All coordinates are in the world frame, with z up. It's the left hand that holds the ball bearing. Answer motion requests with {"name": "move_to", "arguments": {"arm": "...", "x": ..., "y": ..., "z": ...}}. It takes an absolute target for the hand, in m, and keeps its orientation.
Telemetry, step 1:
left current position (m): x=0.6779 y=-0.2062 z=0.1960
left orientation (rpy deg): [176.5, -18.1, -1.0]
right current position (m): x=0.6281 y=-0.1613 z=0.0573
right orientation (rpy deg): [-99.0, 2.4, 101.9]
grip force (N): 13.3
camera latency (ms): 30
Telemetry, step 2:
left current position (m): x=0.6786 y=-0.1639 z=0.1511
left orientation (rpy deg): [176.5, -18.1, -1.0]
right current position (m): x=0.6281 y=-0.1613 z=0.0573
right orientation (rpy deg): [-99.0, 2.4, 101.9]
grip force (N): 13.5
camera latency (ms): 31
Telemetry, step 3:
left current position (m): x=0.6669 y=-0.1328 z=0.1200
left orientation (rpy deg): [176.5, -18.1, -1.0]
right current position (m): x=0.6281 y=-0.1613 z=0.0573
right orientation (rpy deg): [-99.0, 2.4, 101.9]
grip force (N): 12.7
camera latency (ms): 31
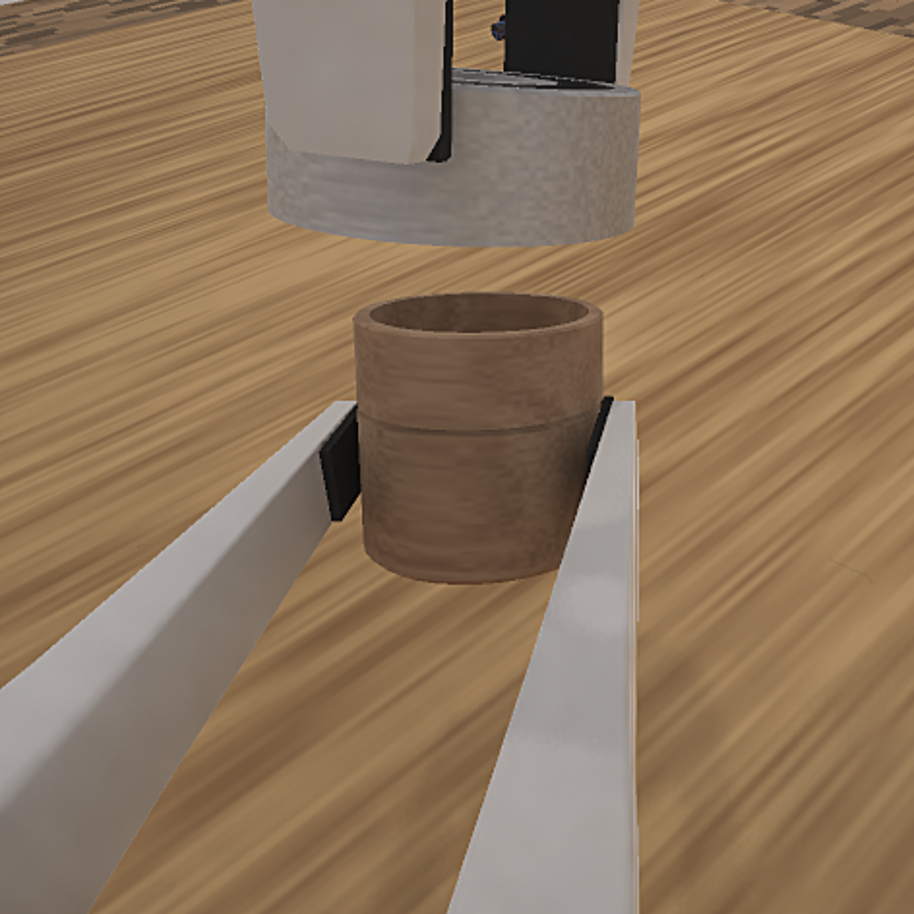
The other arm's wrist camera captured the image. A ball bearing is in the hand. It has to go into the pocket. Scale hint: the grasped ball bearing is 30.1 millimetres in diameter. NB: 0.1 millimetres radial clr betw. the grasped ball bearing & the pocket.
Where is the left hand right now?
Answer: x=0.6669 y=-0.1328 z=0.1200
